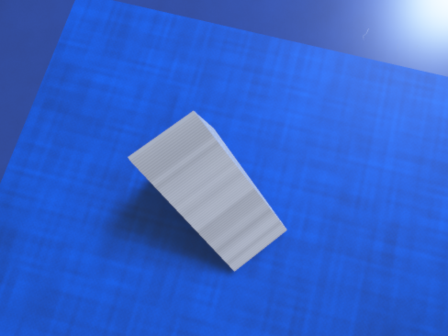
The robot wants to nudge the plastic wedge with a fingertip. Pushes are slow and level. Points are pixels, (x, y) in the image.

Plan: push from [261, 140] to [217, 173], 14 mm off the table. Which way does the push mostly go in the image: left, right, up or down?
left

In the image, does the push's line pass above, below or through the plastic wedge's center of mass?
Through it

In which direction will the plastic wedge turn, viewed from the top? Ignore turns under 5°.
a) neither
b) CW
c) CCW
a
